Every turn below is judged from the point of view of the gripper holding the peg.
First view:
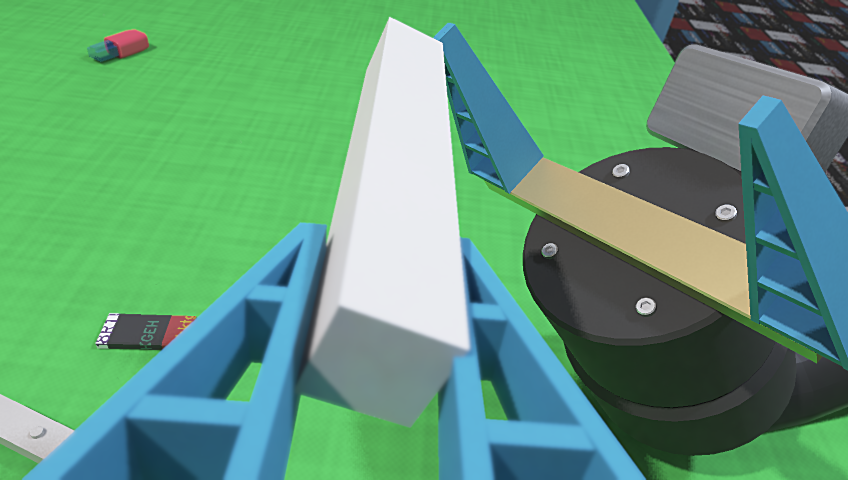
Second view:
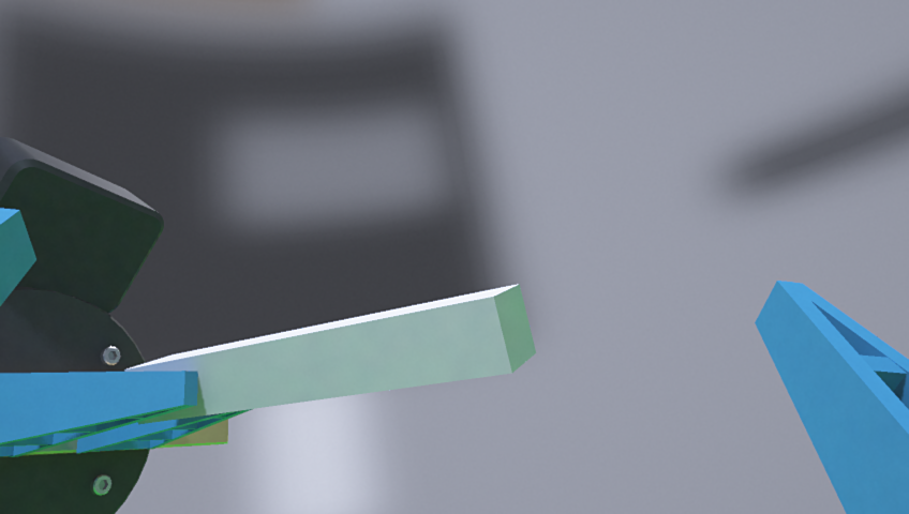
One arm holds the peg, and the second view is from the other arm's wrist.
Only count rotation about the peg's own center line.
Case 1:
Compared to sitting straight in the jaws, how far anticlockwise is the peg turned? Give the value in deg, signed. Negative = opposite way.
-19

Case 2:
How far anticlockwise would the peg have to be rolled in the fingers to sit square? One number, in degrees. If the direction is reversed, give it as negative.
19
